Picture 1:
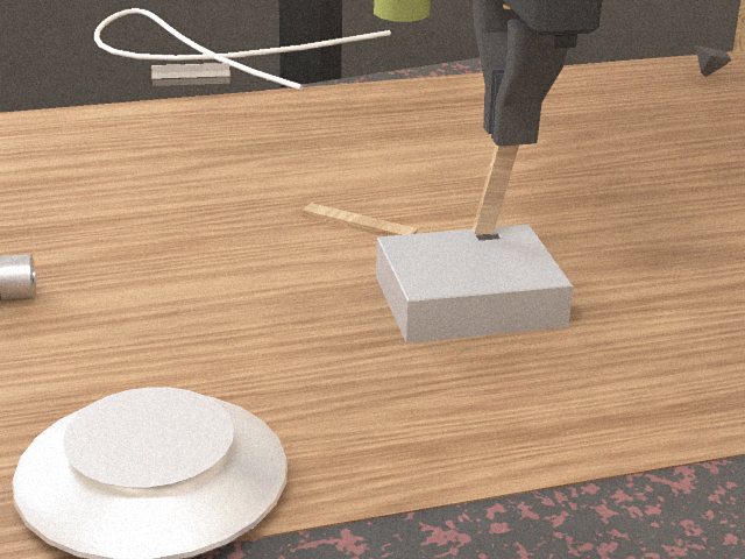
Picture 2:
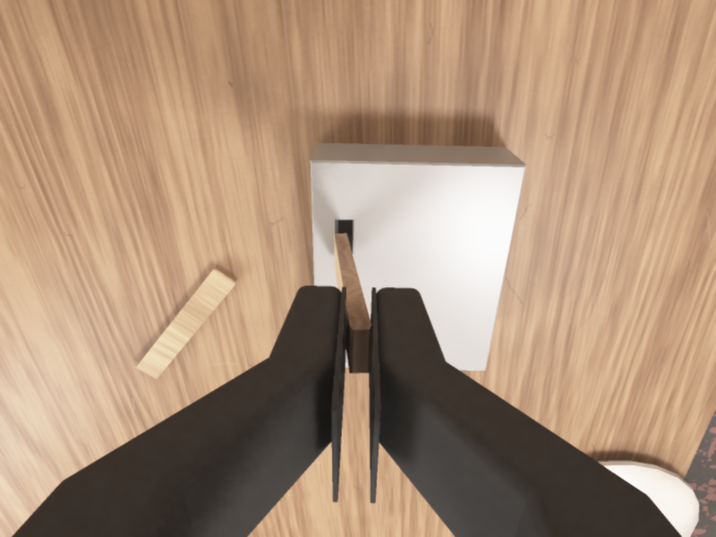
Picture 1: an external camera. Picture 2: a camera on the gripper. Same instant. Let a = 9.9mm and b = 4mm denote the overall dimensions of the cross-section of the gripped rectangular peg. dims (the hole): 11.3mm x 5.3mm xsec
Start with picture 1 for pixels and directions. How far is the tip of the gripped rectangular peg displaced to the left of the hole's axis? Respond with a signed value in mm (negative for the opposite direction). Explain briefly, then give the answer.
Tip at [482, 232], hole at [489, 236]
Gap along the axis ≈ 1.9 mm
Pushed straight in, it lands at [482, 236]
Its miss has a component of 6.7 px to the left
Scale that way ≈ 2.06 px/mm
Offset = 6.7 / 2.06 = 3.3 mm
So: 3.3

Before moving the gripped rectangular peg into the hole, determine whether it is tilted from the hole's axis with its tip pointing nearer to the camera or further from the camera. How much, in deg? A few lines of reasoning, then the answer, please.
Tip at [482, 232]
30 mm back along its center line: [497, 179]
If it were straight, that would be at [486, 176]
The difference has a component of 1.3 px nearer to the camera
At about 0.88 px/mm, that's 1.3 / 0.88 = 1.5 mm
Its back end leans asin(1.5 / 30) = 3° that way, so its tip points further from the camera
So: further, 3°

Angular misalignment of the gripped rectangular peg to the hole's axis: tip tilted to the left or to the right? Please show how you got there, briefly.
Tip at [482, 232]
30 mm back along its center line: [497, 179]
If it were straight, that would be at [486, 176]
The difference has a component of 11.3 px to the right
At about 2.11 px/mm, that's 11.3 / 2.11 = 5.4 mm
Its back end leans asin(5.4 / 30) = 10° that way, so its tip points to the left
So: left

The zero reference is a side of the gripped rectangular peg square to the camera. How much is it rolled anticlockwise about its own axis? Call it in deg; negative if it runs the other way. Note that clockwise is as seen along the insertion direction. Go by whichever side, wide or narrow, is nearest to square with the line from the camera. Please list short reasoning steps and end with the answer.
Across its tip, its midline runs from [474, 232] to [490, 233]
Square to the camera, that would run from [473, 230] to [491, 235]
So it's rolled about 24° anticlockwise
So: 24

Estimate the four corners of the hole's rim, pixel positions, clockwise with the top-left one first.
[476, 235], [498, 233], [501, 238], [479, 240]

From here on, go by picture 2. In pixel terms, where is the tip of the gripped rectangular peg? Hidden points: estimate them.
[340, 248]

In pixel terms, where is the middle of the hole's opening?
[344, 236]

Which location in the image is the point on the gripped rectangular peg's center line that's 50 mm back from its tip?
[353, 317]

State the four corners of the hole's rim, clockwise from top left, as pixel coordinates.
[335, 220], [353, 220], [352, 253], [336, 252]

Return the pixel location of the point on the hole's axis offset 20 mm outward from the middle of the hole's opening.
[341, 266]

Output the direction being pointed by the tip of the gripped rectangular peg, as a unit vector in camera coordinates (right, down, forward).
[-0.09, -0.33, 0.94]

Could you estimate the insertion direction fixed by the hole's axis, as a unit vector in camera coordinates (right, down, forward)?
[0.01, -0.48, 0.88]

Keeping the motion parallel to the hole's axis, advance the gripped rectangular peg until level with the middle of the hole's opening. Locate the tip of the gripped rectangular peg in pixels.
[340, 245]
